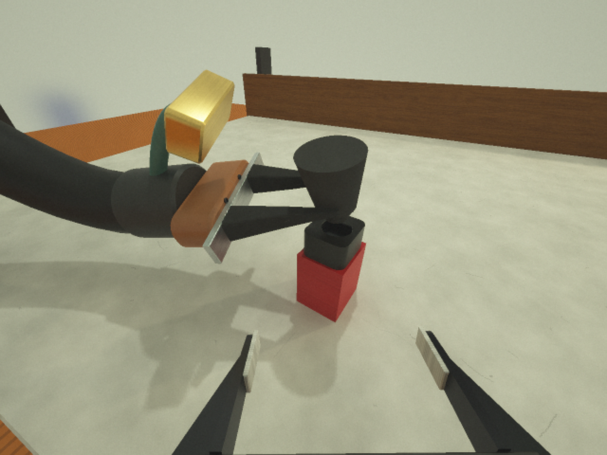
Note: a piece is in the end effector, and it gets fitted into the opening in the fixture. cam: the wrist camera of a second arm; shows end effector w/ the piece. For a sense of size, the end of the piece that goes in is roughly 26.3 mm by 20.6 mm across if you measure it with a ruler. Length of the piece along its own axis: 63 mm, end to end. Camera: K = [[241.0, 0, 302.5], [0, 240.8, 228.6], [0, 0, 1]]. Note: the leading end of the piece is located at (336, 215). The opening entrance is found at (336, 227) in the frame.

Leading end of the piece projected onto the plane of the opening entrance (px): (335, 225)
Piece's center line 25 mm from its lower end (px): (334, 193)
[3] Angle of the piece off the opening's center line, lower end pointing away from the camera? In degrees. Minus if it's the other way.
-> 12
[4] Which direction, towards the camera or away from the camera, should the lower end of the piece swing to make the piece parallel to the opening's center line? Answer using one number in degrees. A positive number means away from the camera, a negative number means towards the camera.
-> -12
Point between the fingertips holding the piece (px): (340, 194)
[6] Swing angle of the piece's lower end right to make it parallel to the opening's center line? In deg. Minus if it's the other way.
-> -10
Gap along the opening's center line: 12 mm
